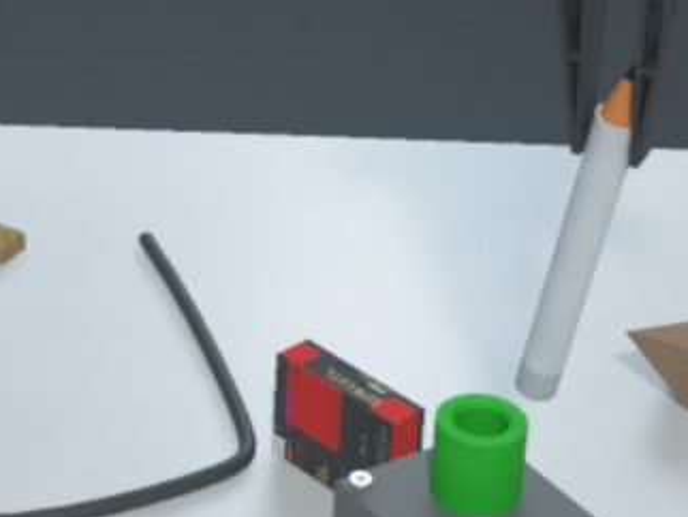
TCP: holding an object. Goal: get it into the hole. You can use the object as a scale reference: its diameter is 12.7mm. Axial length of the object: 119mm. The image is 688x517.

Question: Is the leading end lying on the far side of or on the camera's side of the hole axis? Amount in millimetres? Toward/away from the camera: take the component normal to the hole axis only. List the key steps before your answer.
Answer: Leading end at (534, 389), hole at (481, 418)
Gap along the axis ≈ 7.0 mm
Pushed straight in, it lands at (532, 408)
Its miss has a component of 16.0 px away from the camera
Scale that way ≈ 1.9 px/mm
Offset = 16.0 / 1.9 = 8.4 mm
Answer: 8.4 mm to the far side
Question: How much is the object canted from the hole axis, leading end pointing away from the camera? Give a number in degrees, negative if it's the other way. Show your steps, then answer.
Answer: If it were straight, the object would be seen about 57° from end-on
It's seen about 49° from end-on
Its top leans 57 - 49 = 8° towards the camera, so its leading end points away from the camera
Answer: 8
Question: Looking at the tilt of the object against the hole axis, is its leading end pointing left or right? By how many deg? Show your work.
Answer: Leading end at (534, 389)
50 mm back along its center line: (574, 262)
If it were straight, that would be at (550, 243)
The difference has a component of 25.2 px right
At about 3.58 px/mm, that's 25.2 / 3.58 = 7.0 mm
Its top leans asin(7.0 / 50) = 8° that way, so its leading end points left
Answer: 8° left
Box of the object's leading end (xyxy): [517, 376, 552, 402]
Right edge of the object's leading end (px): (552, 393)
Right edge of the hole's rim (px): (508, 422)
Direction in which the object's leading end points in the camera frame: [-0.12, 0.81, 0.58]
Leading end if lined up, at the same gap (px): (483, 398)
